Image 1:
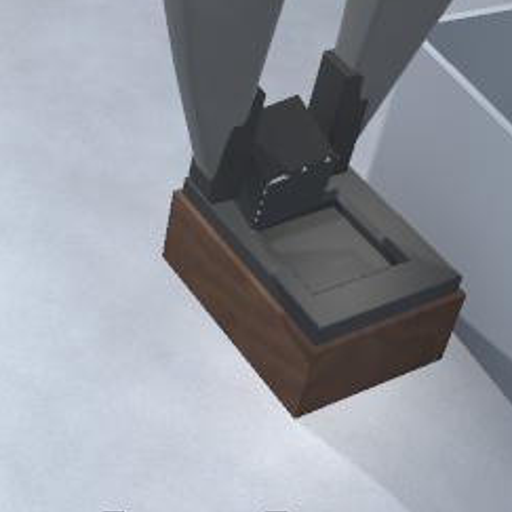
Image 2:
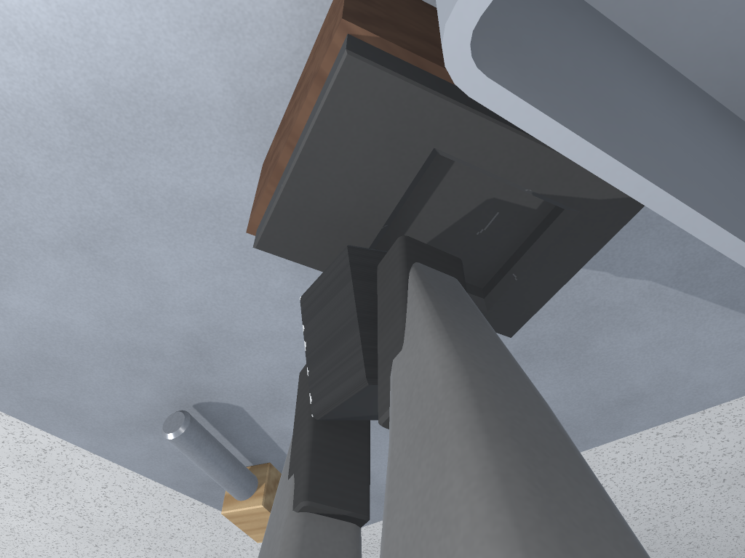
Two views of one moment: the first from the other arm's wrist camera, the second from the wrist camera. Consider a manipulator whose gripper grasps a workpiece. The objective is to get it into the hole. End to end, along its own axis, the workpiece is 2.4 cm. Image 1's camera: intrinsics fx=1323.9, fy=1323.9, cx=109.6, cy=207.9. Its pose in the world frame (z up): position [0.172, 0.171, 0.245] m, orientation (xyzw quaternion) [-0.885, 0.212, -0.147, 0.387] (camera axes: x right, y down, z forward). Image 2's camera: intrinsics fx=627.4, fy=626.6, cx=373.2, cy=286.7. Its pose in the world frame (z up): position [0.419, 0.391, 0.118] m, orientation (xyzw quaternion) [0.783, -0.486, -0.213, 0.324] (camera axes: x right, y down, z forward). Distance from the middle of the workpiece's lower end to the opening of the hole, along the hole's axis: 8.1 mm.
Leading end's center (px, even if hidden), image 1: (267, 188)
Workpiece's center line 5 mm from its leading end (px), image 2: (373, 301)
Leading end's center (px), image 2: (369, 276)

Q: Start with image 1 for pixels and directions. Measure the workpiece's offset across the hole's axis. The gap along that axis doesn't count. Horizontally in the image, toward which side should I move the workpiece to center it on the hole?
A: The right.

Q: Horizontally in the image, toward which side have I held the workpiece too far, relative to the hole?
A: The left.
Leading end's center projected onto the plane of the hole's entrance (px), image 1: (261, 212)
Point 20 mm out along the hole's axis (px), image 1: (343, 177)
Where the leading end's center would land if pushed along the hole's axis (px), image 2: (370, 246)

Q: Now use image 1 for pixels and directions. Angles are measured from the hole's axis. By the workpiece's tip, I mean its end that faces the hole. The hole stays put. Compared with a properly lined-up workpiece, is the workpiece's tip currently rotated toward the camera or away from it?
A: The tip is rotated 20° away from the camera.

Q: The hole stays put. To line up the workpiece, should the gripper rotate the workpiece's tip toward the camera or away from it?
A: Rotate the tip 20° toward the camera.
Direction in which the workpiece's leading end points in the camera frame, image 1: [-0.05, 0.48, 0.88]
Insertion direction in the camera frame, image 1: [-0.10, 0.75, 0.66]
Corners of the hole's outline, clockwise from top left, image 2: (437, 159), (566, 215), (484, 304), (369, 262)
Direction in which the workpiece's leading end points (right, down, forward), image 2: [-0.14, -0.89, 0.44]

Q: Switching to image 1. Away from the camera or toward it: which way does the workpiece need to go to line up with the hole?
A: toward

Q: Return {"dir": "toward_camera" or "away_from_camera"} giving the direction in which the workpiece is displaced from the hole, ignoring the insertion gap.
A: {"dir": "away_from_camera"}
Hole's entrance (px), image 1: (326, 239)
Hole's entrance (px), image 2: (463, 239)
